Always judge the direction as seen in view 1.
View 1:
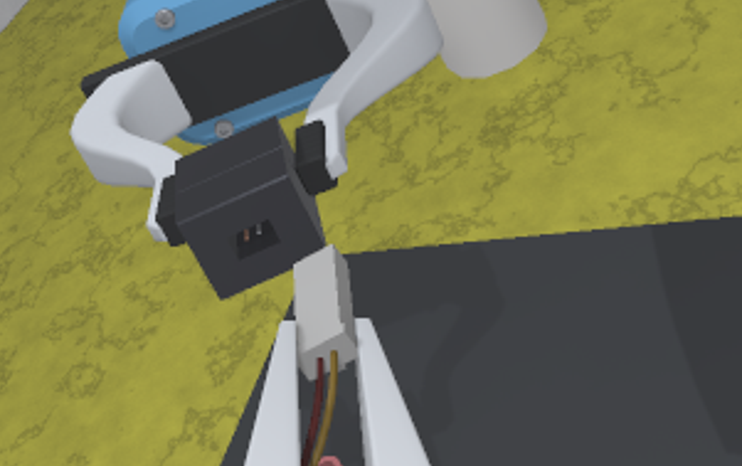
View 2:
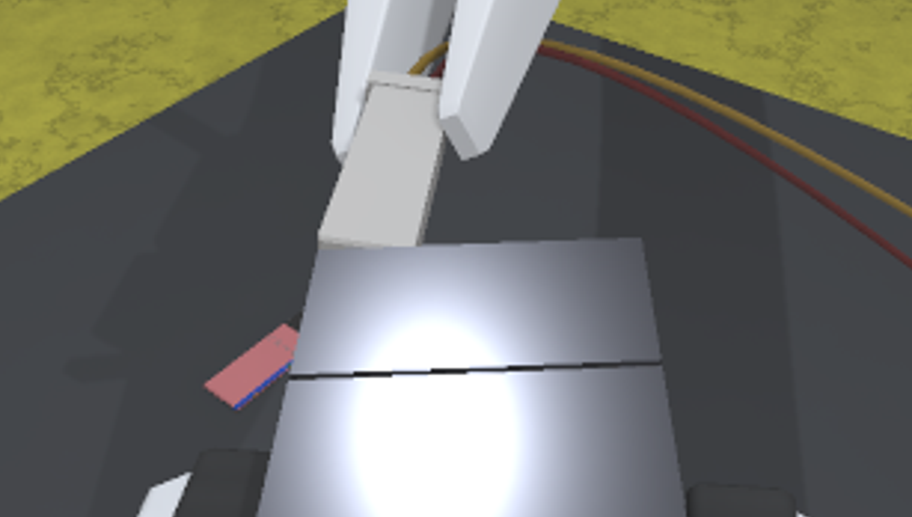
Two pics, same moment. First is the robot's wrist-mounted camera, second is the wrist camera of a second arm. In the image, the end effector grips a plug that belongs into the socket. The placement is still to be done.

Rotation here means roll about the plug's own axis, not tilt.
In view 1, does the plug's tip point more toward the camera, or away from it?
away
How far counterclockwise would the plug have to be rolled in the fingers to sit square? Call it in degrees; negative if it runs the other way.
-31
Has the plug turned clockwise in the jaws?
no
